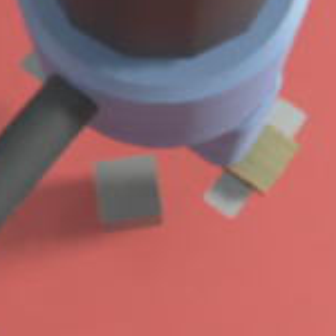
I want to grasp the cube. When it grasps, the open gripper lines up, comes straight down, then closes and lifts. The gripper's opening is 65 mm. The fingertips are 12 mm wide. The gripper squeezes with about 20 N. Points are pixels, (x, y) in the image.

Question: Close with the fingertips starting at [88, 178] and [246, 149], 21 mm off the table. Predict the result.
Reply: It's held firmly, and lifts cleanly.
